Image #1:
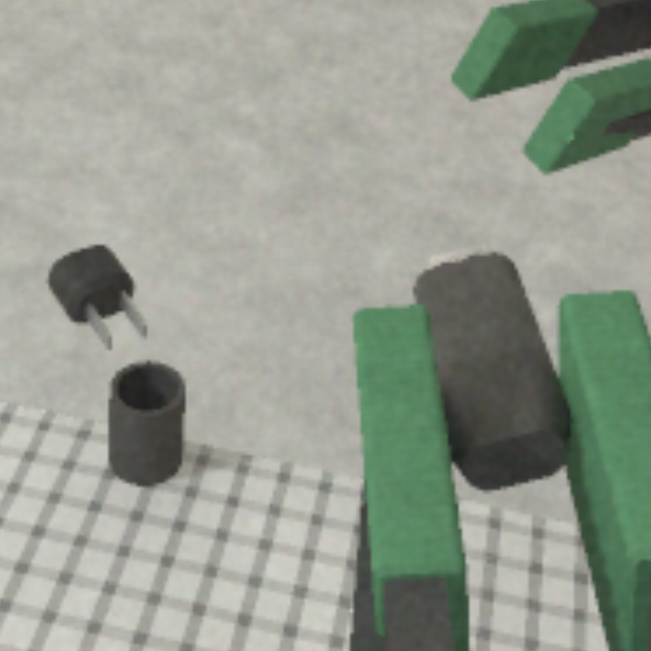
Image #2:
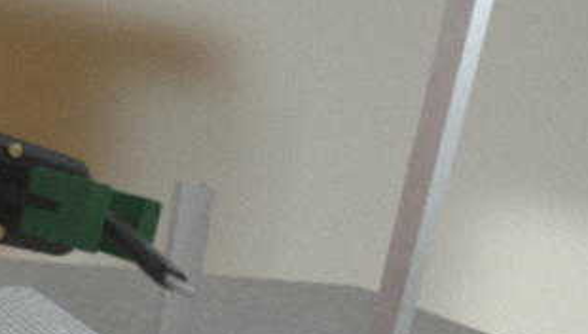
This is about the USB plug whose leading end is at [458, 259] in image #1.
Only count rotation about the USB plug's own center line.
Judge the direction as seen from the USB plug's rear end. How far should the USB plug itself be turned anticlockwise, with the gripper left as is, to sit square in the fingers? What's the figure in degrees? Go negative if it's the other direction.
-11

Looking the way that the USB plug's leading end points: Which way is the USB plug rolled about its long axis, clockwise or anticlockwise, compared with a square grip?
anticlockwise

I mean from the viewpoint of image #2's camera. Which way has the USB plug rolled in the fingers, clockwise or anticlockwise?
clockwise
